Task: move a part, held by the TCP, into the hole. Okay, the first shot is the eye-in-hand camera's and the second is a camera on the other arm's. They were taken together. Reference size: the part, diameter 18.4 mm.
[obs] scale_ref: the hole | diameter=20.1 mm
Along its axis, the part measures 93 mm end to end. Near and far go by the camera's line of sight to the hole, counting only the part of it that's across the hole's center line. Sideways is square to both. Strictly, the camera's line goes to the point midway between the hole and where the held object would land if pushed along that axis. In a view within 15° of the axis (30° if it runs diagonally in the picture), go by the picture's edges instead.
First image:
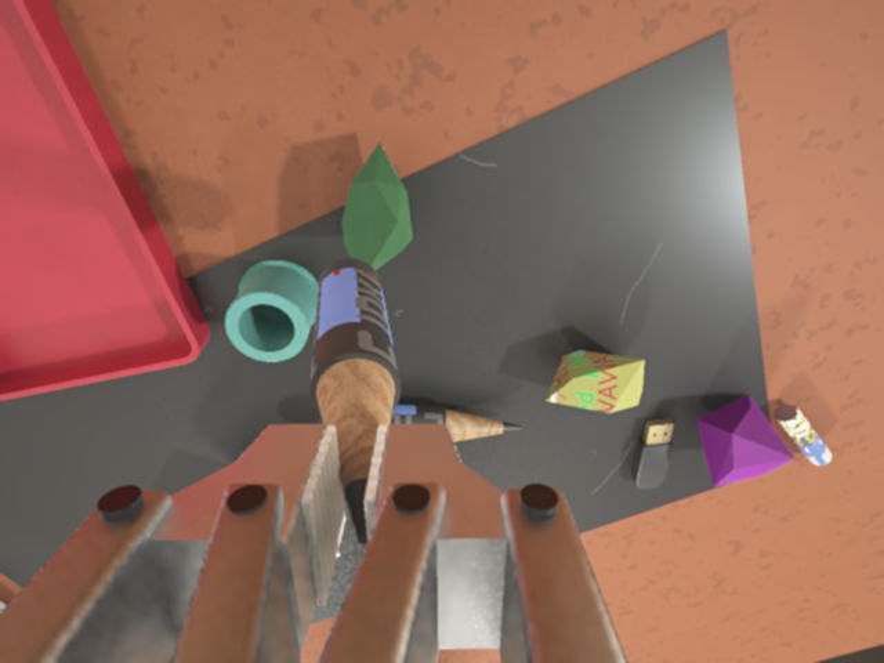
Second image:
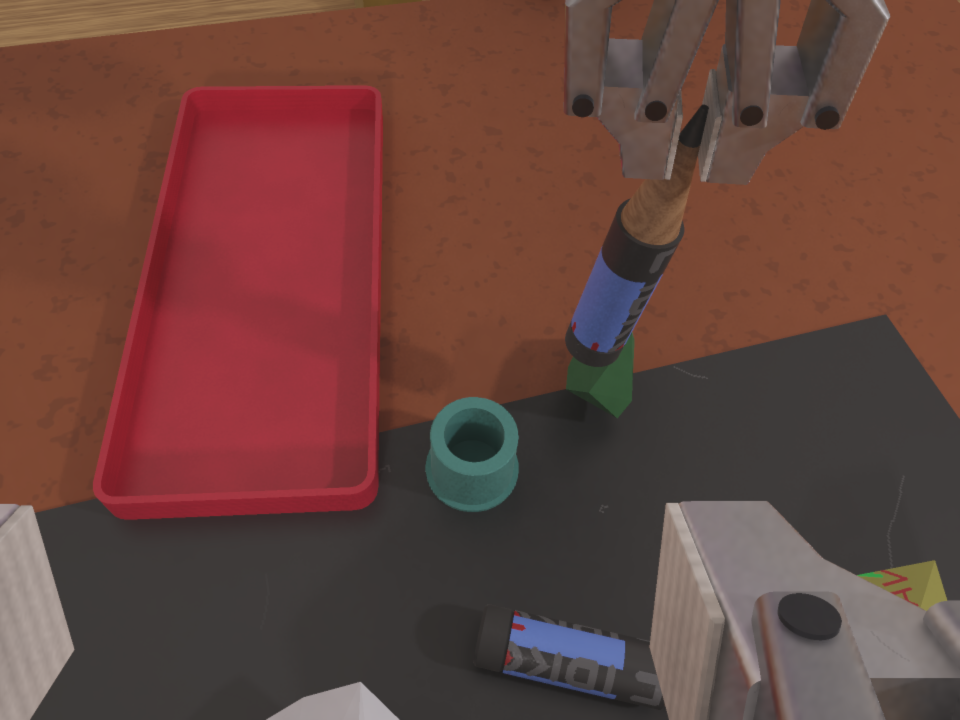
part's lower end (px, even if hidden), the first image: (349, 285)
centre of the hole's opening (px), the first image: (266, 328)
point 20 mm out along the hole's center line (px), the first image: (252, 358)
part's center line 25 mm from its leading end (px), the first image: (352, 322)
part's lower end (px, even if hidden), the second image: (592, 344)
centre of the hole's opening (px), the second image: (474, 434)
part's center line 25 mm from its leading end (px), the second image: (614, 296)
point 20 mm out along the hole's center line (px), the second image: (476, 404)
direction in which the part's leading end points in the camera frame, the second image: [-0.15, 0.55, 0.82]
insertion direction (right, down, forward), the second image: [-0.04, 0.54, 0.84]
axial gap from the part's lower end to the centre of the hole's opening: 22 mm
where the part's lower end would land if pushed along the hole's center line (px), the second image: (581, 380)
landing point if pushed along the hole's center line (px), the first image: (355, 258)
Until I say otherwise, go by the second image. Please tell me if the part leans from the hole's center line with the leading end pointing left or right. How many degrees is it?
6 deg left
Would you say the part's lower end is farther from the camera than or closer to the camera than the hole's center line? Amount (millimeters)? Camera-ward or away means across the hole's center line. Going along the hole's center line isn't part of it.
28 mm farther
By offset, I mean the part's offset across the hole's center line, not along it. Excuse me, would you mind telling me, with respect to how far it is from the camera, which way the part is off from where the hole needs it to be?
Too far from the camera
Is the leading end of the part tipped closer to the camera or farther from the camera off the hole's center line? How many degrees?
2 deg closer
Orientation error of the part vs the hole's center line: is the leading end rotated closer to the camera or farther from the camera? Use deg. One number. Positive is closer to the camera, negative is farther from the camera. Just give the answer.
+2
